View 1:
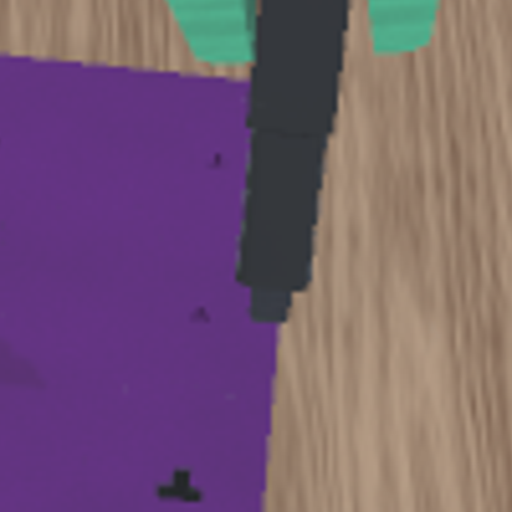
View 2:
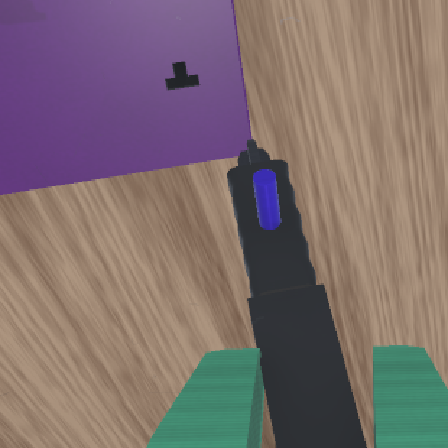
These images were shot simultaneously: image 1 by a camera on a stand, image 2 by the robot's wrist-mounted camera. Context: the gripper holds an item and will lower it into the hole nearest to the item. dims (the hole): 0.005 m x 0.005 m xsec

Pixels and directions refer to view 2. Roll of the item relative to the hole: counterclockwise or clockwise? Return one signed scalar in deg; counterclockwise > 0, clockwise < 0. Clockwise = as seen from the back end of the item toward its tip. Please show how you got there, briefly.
Across its tip, its midline runs from [240, 148] to [262, 145]
Matched to the hole, that would run from [240, 148] to [262, 145]
So it's rolled about 0°
Answer: 0
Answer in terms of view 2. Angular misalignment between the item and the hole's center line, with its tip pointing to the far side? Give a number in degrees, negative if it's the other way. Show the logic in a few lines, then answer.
Tip at [251, 147]
30 mm back along its center line: [289, 313]
If it were straight, that would be at [289, 313]
The difference has a component of 0.0 px to the near side
At about 4.68 px/mm, that's 0.0 / 4.68 = 0.0 mm
Its back end leans asin(0.0 / 30) = 0° that way
Answer: 0
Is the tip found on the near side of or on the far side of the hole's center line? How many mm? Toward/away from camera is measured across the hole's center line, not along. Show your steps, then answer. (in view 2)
View 2: tip at [251, 147], hole at [181, 75]
View 1: tip at [269, 313], hole at [180, 484]
Let g be the gap along the axis, d the offset away from view 2's camera, and s the offset to the right in view 2
s ≈ 8.1 mm
In view 2 it looks 11.2 mm out along the axis: 0.64 g + 0.77 d - 0.03 s = 11.2
In view 1 it looks 20.0 mm out along the axis: 0.72 g - 0.69 d + 0.01 s = 20.0
Solving: g = 23.3 mm, d = -4.5 mm
Answer: 4.5 mm to the near side
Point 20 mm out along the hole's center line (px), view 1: [193, 355]
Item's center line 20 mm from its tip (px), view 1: [284, 177]
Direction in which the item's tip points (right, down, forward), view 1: [-0.07, 0.81, 0.58]
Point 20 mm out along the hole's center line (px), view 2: [196, 162]
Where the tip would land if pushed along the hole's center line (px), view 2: [227, 44]
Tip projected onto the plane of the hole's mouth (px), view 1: [252, 464]
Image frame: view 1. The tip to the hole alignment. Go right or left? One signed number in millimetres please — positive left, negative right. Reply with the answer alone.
8.0
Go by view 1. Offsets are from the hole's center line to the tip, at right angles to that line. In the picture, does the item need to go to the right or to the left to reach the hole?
It needs to go to the left.
